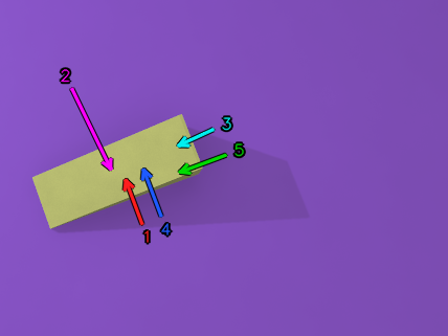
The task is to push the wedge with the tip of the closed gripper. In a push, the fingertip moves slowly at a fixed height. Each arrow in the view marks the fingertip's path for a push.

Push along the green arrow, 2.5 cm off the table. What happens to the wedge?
It slides, and turns clockwise by about 10° (seen from above).
